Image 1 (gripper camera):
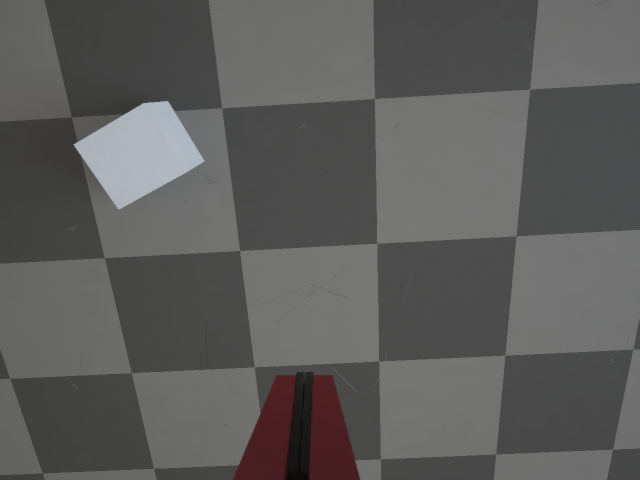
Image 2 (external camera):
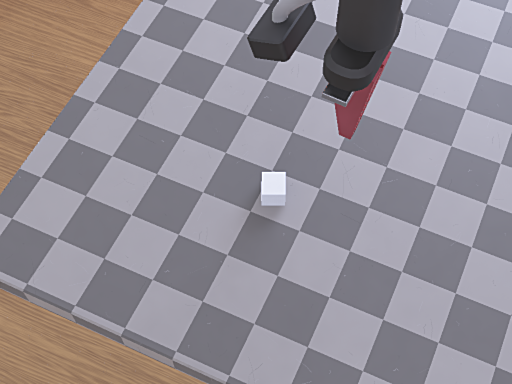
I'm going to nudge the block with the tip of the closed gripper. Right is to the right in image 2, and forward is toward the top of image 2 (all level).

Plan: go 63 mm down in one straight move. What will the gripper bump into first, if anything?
Nothing
